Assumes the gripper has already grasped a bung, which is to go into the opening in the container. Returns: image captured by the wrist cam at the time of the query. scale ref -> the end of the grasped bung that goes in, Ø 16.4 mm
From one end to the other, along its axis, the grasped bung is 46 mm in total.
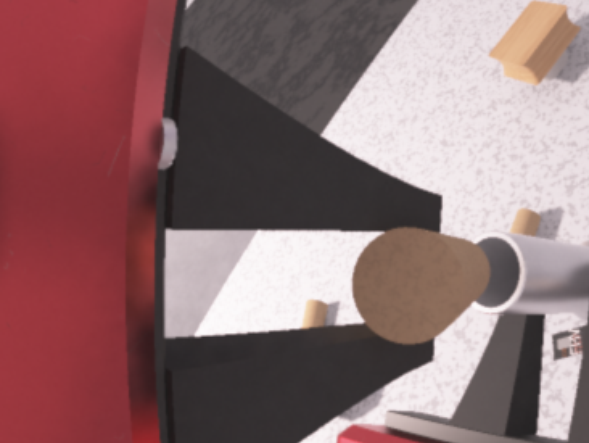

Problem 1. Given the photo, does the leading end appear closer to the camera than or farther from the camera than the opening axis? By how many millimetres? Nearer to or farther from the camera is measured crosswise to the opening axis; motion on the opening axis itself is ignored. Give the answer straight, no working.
0.3 mm closer

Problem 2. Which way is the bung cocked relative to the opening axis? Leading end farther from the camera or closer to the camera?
farther

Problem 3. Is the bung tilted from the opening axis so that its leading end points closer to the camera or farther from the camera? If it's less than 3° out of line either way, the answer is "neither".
farther

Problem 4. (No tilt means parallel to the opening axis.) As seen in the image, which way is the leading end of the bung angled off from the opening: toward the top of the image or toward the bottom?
top

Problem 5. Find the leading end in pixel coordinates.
(456, 271)

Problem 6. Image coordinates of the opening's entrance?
(490, 272)

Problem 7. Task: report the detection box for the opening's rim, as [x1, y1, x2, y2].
[463, 236, 520, 308]

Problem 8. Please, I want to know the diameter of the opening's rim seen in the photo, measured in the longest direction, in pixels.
72

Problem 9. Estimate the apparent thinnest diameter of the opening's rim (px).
57

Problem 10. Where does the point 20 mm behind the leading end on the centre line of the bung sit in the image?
(439, 276)

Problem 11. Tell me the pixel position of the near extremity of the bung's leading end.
(489, 273)

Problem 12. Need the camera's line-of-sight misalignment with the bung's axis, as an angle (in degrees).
9.6

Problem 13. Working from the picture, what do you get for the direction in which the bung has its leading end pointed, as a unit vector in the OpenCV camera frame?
[0.18, 0.00, 0.98]

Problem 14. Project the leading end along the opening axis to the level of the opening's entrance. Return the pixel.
(491, 274)
